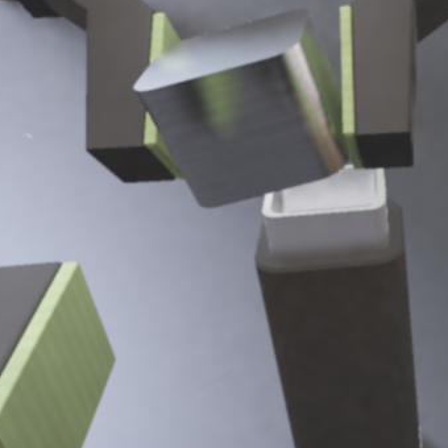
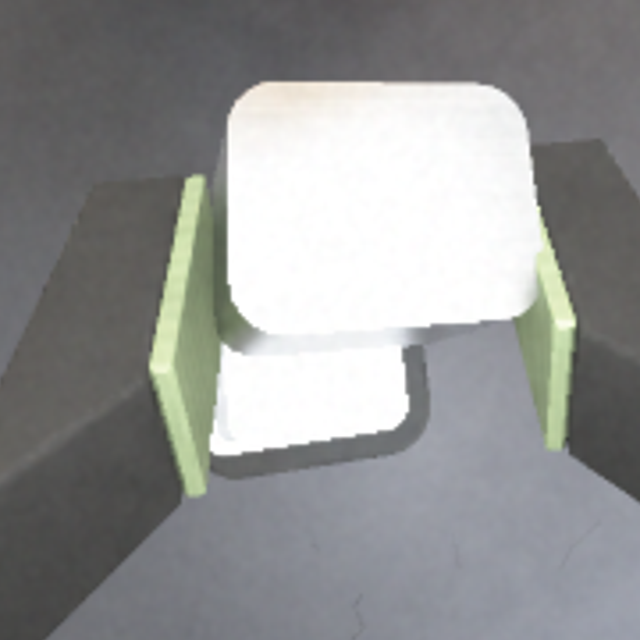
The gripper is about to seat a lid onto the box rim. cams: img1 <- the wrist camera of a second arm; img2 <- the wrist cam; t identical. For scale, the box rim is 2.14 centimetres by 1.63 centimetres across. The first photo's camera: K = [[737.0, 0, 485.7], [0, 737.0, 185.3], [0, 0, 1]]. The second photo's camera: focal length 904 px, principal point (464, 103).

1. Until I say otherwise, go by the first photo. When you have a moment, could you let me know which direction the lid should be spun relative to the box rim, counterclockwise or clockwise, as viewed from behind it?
Counterclockwise
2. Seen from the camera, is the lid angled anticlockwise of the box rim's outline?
No
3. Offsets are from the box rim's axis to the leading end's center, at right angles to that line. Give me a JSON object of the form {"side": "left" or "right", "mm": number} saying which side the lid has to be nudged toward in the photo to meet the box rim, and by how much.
{"side": "right", "mm": 7.1}
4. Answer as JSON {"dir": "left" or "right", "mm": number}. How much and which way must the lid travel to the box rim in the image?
{"dir": "right", "mm": 7.1}
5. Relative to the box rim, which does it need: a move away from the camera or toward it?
away
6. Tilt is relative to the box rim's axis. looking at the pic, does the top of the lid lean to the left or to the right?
left
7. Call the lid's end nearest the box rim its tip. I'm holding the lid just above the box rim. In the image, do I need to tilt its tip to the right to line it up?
No
